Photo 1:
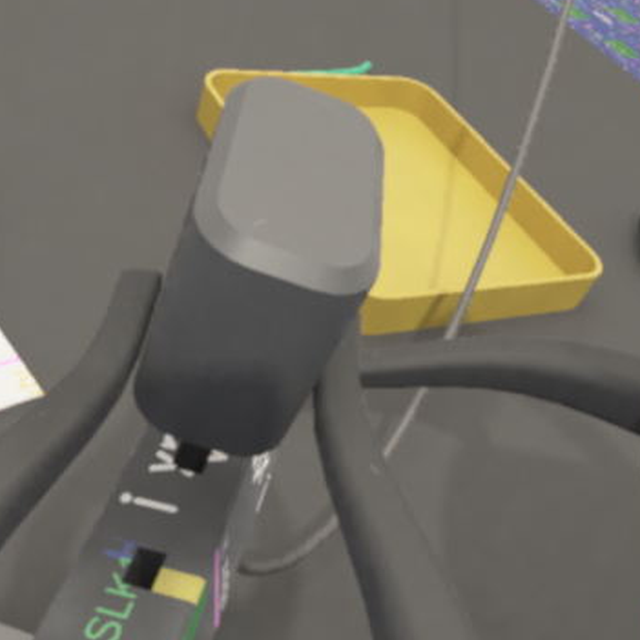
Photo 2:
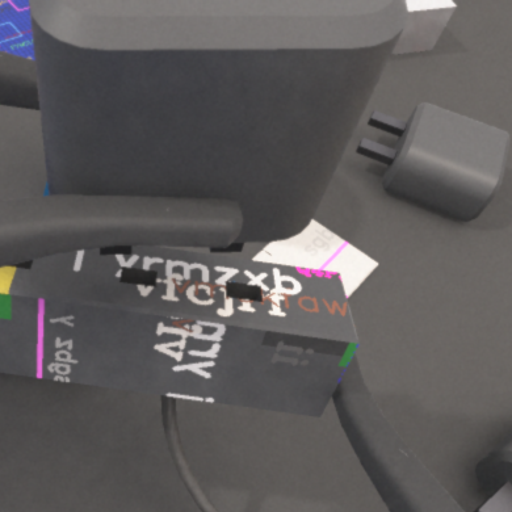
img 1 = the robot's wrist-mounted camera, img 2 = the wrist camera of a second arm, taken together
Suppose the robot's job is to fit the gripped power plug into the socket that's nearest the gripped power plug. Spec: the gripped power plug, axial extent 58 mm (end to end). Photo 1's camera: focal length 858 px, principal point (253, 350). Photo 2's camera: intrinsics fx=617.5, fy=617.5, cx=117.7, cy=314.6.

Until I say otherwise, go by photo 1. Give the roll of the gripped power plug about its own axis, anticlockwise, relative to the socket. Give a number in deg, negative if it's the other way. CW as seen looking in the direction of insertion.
9.2
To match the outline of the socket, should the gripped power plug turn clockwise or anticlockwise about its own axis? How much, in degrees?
9.2 degrees clockwise
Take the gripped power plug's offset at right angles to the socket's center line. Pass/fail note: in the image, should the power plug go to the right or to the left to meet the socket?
To the right
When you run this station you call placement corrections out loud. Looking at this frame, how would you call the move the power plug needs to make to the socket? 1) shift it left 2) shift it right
2
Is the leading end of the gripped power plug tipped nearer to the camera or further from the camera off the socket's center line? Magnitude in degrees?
8.2 degrees further
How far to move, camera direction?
5.0 mm away from the camera.
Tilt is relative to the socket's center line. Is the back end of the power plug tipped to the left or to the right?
right
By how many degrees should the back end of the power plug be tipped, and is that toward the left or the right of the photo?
16.0°, toward the left.
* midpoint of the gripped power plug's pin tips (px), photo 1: (195, 408)
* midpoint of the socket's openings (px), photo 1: (212, 417)
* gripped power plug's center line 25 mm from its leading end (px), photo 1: (235, 319)
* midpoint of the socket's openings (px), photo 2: (191, 283)
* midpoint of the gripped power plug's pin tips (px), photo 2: (169, 246)
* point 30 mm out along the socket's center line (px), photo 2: (223, 153)
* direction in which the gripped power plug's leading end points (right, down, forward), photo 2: [-0.03, 0.49, 0.87]
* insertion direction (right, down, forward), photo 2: [-0.10, 0.73, 0.68]
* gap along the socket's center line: 7.5 mm
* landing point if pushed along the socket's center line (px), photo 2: (164, 275)
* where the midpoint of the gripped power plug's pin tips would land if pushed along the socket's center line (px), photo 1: (196, 436)
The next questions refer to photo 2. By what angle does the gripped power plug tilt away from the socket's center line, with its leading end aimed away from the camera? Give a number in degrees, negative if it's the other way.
17.9
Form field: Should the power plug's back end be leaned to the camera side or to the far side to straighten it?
The back end should be leaned 17.9° to the far side.
